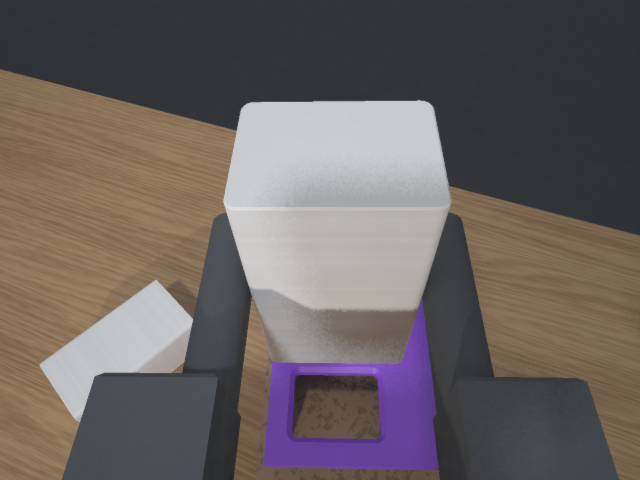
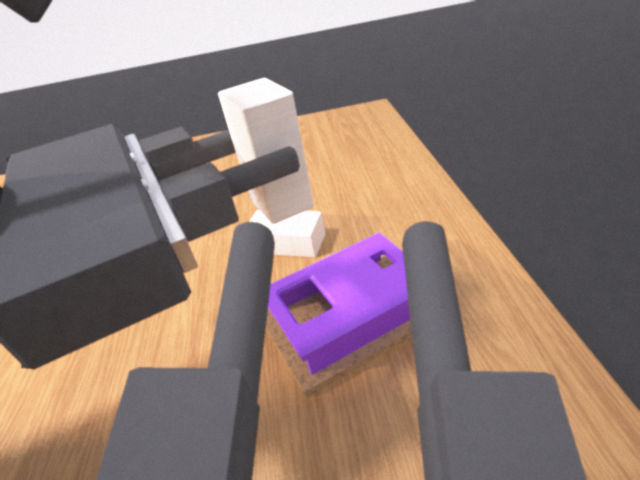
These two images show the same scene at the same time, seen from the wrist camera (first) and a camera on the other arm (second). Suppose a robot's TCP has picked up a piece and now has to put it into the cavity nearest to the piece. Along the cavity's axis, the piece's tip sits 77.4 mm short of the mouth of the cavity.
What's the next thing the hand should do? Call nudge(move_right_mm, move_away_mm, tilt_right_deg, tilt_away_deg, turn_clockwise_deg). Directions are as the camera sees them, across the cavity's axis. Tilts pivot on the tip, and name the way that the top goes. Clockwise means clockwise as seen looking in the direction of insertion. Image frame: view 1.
nudge(0.0, 0.0, 0, 0, 0)
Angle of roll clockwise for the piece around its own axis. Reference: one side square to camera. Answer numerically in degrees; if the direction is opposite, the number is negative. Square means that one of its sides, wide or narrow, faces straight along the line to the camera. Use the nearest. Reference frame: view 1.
0
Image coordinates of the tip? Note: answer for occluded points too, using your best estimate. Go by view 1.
(336, 318)
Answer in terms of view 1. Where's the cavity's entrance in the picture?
(336, 402)
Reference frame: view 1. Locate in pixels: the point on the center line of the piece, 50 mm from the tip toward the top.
(336, 199)
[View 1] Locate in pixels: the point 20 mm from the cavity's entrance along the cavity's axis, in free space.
(336, 386)
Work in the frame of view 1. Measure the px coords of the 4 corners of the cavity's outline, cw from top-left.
(294, 370), (378, 371), (381, 437), (291, 436)
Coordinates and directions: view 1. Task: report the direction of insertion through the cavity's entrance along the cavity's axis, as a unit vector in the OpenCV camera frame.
[0.03, 0.59, 0.81]
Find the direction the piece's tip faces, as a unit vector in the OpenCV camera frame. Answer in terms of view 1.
[0.03, 0.59, 0.81]
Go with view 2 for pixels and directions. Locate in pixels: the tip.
(281, 203)
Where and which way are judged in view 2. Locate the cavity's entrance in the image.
(305, 298)
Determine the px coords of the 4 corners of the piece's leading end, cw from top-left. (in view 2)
(249, 198), (288, 183), (315, 207), (272, 225)
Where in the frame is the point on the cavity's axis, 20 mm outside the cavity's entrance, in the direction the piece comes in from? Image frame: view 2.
(299, 276)
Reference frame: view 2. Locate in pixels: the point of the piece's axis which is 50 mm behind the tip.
(260, 118)
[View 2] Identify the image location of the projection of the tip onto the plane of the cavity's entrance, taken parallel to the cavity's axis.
(305, 298)
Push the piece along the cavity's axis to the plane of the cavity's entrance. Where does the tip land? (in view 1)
(336, 402)
